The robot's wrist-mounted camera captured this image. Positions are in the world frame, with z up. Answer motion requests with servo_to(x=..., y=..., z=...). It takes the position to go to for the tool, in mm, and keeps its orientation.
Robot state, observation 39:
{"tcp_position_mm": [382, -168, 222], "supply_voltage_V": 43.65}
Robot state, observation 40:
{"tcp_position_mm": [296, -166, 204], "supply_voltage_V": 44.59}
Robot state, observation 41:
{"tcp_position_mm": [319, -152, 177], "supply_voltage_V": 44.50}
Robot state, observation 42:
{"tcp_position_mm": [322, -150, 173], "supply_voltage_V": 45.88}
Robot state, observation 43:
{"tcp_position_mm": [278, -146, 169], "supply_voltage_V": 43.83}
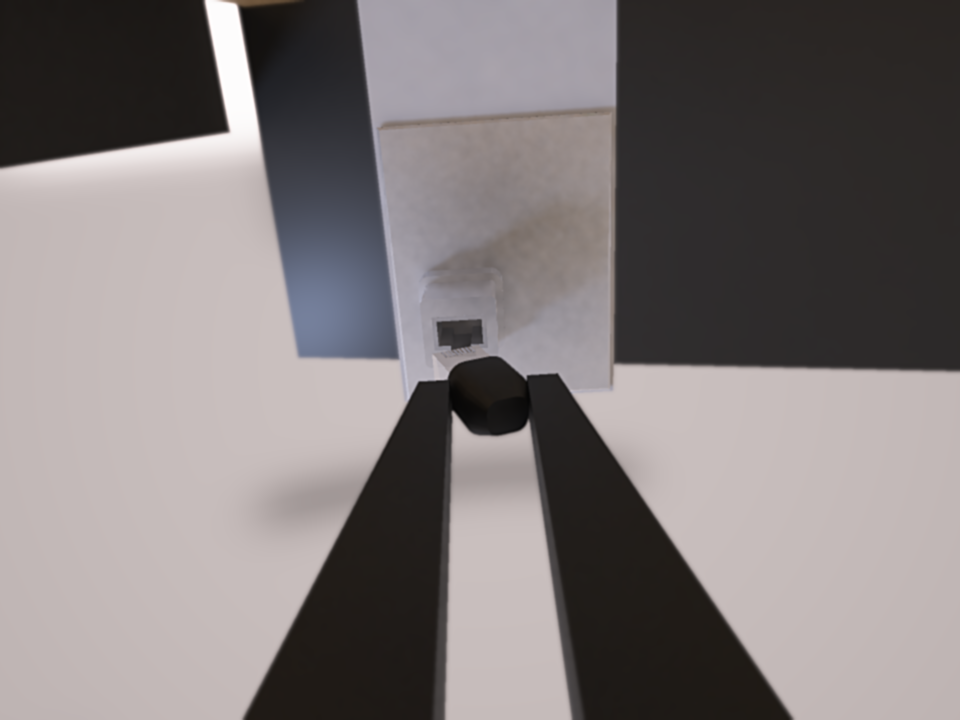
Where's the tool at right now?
[278, -146, 169]

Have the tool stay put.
servo_to(x=278, y=-146, z=169)
